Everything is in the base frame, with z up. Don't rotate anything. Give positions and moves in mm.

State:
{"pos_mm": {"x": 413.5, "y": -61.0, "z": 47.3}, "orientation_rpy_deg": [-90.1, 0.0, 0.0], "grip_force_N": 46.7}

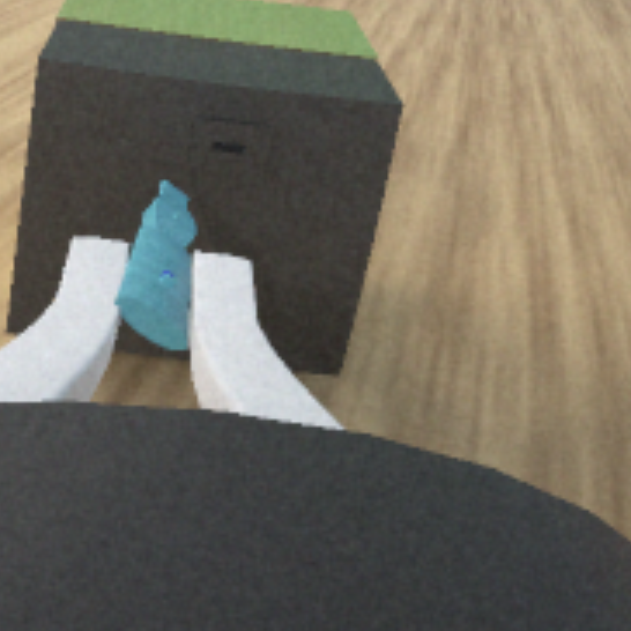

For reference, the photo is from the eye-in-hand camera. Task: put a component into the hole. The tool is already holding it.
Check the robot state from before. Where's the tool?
{"x": 413.5, "y": -61.0, "z": 47.3}
